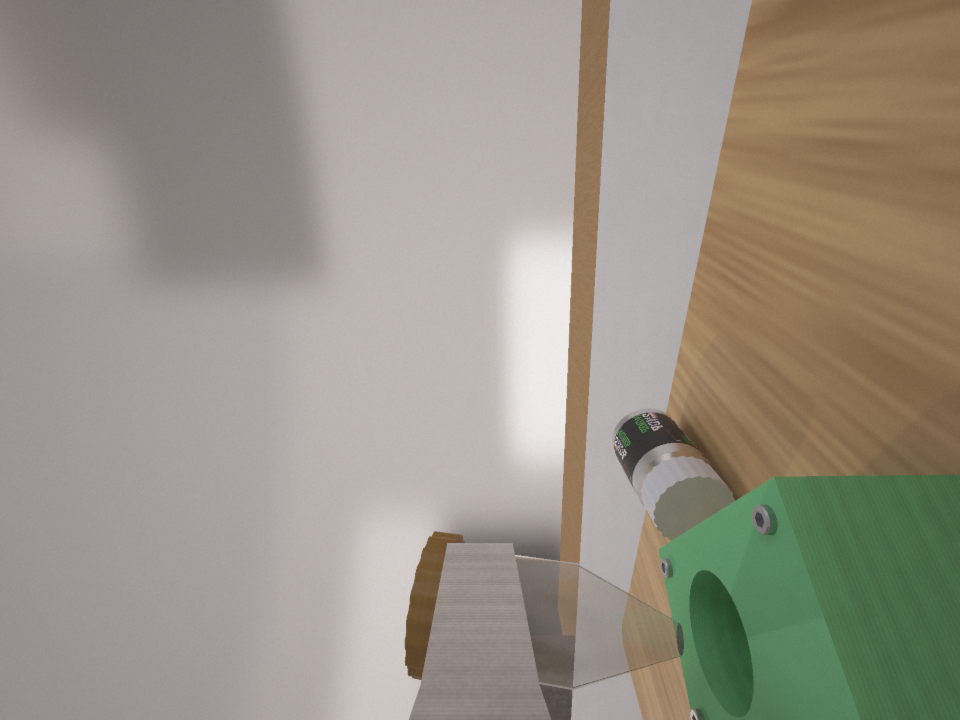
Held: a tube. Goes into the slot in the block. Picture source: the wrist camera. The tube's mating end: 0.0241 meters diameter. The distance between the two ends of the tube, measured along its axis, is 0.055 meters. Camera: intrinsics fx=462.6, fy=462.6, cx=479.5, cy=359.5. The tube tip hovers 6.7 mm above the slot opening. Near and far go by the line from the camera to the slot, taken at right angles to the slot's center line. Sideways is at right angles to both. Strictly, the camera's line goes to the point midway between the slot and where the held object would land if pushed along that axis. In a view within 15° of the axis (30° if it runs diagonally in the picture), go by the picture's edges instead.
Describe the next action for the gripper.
Tilt the tube's rear end 8.5° down in the image and 6.2° closer to the camera, pivoting on its tip. Shift the tube 3 mm closer to the camera. Then guide it straight in.

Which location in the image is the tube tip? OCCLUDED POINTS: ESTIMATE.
(680, 639)

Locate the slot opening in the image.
(717, 638)

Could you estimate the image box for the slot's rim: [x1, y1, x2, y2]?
[689, 569, 753, 717]

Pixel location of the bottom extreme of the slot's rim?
(735, 717)

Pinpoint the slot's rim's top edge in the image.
(701, 570)

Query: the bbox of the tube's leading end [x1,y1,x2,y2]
[676, 623, 683, 656]

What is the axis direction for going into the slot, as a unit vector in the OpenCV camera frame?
[1.00, -0.01, -0.01]

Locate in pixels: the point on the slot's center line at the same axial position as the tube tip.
(684, 638)

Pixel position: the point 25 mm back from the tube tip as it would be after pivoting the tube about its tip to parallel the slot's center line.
(560, 640)

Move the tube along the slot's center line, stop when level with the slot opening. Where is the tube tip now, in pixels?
(712, 639)
